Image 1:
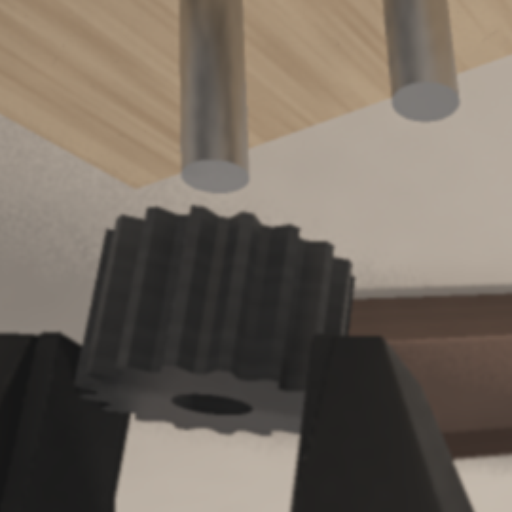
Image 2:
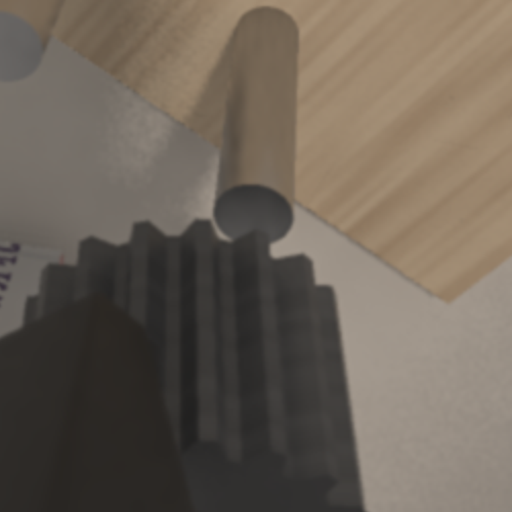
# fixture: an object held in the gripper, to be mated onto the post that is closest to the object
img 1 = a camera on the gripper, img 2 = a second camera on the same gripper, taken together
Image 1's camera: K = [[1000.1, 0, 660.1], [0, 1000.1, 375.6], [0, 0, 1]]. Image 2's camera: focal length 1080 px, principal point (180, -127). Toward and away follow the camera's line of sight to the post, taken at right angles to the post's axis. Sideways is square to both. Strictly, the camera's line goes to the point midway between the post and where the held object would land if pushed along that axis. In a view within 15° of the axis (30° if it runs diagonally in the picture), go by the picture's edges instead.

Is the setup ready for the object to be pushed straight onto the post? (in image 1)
No. Tilt the object's tail end 9 degrees right and 4 degrees to the near side, pivoting on its leading end. Move the object 1.9 mm left and 5.0 mm to the far side. Then slide it straight on.
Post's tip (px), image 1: (215, 177)
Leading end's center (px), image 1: (235, 259)
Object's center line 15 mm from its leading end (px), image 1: (216, 382)
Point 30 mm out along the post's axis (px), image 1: (221, 403)
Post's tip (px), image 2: (253, 215)
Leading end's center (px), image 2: (181, 322)
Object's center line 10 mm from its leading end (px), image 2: (181, 437)
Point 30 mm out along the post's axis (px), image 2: (230, 511)
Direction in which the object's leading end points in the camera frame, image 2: [0.00, -0.55, 0.84]
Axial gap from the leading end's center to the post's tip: 14.1 mm
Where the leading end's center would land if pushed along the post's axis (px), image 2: (198, 206)
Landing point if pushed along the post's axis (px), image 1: (232, 155)
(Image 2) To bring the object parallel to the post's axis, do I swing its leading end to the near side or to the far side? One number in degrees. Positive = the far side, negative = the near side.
7
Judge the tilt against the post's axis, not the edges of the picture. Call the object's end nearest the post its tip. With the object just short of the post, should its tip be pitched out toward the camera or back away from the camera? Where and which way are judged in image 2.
Back away from the camera
